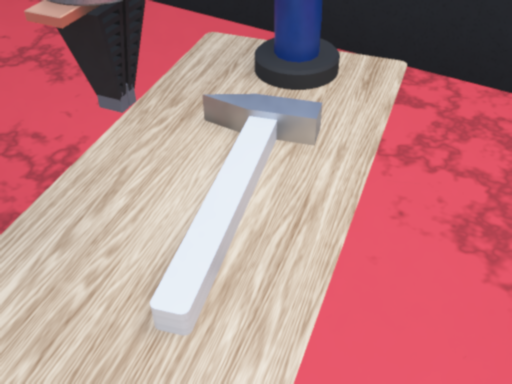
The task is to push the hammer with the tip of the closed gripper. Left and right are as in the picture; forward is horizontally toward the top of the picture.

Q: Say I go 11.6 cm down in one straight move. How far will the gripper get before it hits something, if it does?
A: About 10.0 cm
